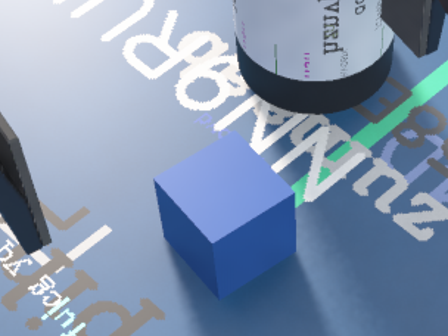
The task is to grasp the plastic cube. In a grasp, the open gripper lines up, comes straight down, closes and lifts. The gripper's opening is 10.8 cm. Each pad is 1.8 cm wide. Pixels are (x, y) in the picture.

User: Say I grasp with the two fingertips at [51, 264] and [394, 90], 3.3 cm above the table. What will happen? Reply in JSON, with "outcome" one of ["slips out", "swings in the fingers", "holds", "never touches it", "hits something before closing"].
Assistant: {"outcome": "never touches it"}
